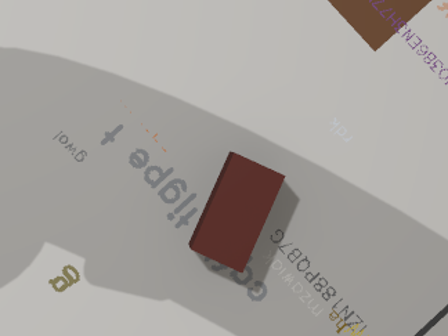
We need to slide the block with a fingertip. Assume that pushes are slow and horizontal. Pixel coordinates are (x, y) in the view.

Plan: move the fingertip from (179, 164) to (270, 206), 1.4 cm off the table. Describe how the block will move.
It slides, and turns clockwise by about 45° (seen from above).
